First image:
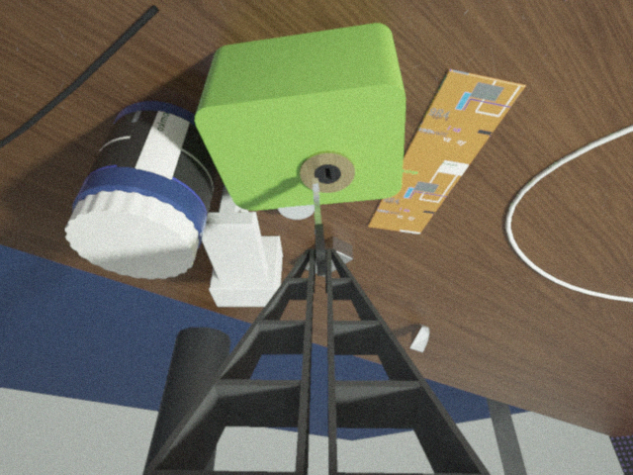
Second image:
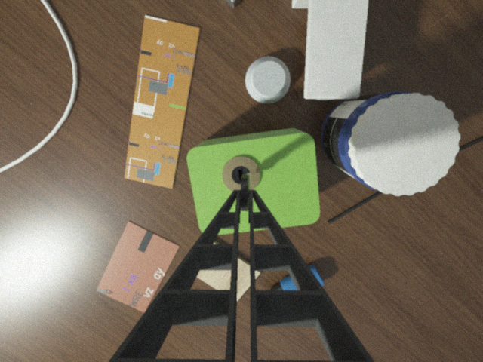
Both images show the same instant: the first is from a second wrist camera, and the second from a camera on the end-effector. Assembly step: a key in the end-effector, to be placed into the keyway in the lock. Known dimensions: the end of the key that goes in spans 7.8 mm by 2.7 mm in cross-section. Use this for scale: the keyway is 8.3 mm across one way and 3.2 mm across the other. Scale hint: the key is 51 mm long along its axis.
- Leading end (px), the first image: (315, 179)
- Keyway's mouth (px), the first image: (327, 174)
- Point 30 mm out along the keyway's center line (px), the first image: (328, 221)
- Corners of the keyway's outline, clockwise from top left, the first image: (323, 168), (329, 167), (331, 179), (325, 180)
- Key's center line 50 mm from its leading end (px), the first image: (321, 267)
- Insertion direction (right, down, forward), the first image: [0.01, -0.81, 0.59]
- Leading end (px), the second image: (249, 177)
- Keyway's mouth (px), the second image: (241, 175)
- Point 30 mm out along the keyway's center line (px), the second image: (239, 185)
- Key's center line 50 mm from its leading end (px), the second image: (244, 196)
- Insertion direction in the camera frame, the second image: [0.03, -0.24, 0.97]
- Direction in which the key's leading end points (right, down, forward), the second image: [0.09, -0.22, 0.97]
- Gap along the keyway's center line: 4.4 mm
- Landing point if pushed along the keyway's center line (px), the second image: (249, 176)
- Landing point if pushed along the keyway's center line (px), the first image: (315, 173)
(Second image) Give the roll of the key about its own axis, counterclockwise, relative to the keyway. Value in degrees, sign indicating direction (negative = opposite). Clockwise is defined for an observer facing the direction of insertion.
-7
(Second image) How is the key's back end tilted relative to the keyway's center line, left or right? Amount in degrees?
Left, 3°
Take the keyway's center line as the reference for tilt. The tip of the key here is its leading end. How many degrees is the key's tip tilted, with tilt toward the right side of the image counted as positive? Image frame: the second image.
3°
